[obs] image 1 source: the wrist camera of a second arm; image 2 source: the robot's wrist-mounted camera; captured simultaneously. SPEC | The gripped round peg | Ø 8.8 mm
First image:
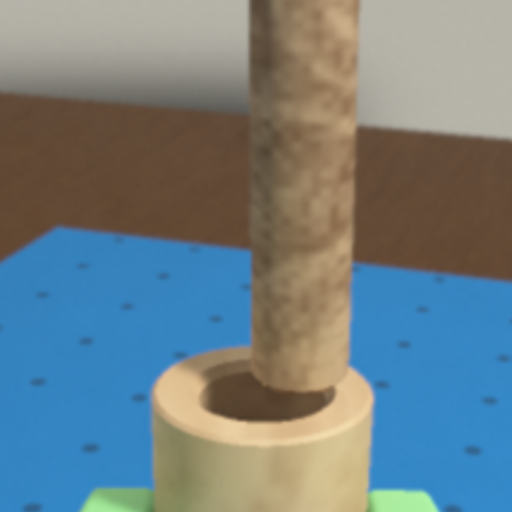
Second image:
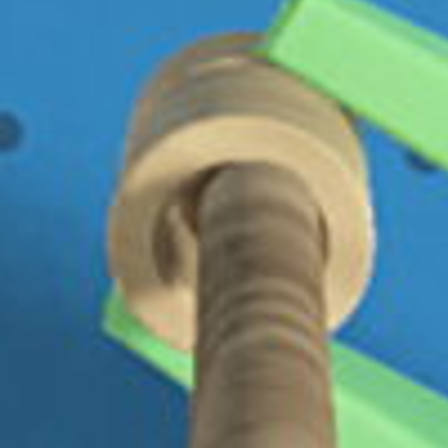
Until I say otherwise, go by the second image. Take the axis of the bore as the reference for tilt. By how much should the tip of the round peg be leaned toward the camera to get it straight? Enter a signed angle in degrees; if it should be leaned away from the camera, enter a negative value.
-1.7°
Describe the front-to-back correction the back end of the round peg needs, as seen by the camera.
Leaning toward the camera
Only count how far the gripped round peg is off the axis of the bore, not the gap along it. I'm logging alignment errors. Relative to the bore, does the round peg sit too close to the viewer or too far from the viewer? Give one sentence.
It sits too close to the viewer.
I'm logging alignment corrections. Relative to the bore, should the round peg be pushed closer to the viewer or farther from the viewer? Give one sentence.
It should be pushed farther from the viewer.
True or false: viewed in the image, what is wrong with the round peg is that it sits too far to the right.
True
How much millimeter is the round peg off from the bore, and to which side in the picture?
1 mm to the right
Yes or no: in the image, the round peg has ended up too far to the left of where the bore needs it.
No
